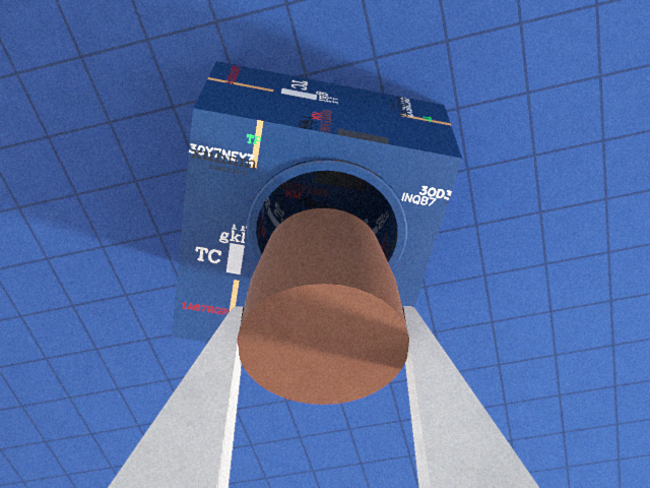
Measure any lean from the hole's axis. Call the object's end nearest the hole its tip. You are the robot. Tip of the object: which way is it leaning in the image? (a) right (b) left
b
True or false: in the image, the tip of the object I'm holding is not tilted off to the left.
False
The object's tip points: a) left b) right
a
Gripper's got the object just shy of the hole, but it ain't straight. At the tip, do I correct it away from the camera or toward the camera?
Away
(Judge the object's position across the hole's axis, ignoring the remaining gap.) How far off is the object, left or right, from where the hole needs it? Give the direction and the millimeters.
0.6 mm left
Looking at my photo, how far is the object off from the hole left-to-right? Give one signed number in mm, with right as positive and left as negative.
-0.6 mm
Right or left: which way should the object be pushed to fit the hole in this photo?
It should be pushed to the right.
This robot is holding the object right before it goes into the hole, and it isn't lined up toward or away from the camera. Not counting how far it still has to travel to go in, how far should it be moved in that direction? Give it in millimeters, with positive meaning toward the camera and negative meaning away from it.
+4.3 mm
